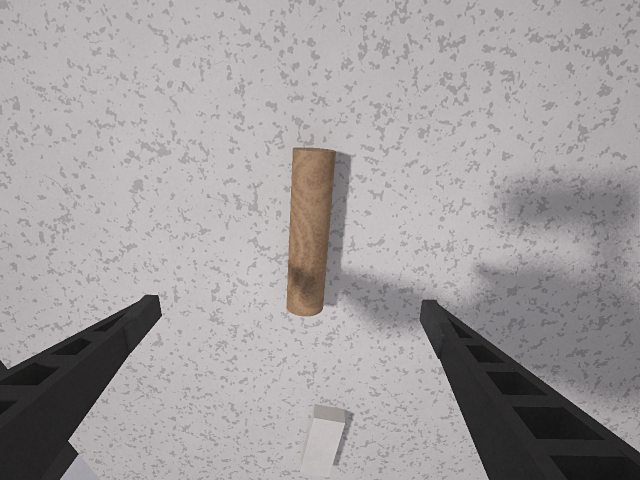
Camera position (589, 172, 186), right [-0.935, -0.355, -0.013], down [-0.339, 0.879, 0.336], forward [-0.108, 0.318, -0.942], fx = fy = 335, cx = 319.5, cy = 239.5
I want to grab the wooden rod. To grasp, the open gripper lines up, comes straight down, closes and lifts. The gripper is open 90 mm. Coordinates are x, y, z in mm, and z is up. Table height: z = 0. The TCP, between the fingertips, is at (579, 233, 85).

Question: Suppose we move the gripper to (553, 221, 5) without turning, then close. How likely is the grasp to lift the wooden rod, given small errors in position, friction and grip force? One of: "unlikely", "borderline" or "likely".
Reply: likely

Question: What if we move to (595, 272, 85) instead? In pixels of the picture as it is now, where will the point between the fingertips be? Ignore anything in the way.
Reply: (216, 376)

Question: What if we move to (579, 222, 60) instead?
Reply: (305, 252)
